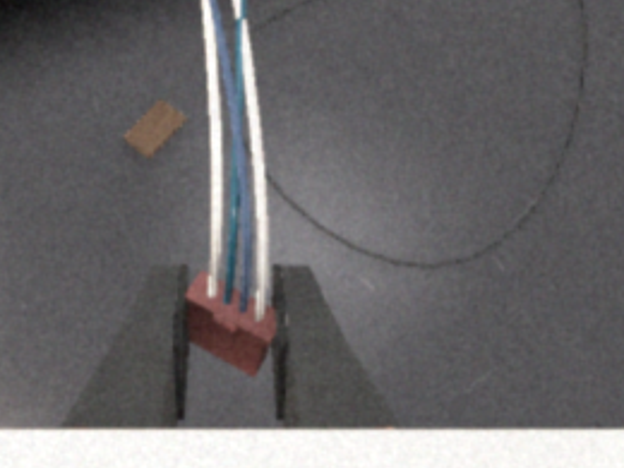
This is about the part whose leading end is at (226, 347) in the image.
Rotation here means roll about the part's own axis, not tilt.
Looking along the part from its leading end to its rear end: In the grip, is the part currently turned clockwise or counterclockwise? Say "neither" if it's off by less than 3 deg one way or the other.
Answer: Counterclockwise
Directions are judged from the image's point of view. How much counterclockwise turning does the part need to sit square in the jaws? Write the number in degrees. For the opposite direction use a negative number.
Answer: 29
